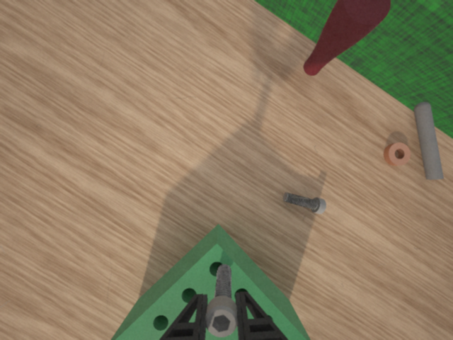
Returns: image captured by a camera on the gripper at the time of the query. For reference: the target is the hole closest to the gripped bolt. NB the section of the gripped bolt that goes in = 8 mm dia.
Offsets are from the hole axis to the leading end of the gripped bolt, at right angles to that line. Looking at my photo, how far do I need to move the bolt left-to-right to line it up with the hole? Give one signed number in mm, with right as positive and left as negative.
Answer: -4.4 mm
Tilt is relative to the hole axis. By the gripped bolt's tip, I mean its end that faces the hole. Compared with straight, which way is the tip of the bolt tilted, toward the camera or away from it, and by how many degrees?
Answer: Toward the camera, 3.9°
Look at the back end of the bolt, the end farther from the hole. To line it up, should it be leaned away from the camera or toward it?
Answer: Toward it
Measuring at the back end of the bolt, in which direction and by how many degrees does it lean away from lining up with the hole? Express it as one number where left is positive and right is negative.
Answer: +3.2°
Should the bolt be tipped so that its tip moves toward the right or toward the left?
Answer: Its tip should move toward the left.
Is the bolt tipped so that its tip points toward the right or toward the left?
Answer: Its tip points toward the right.
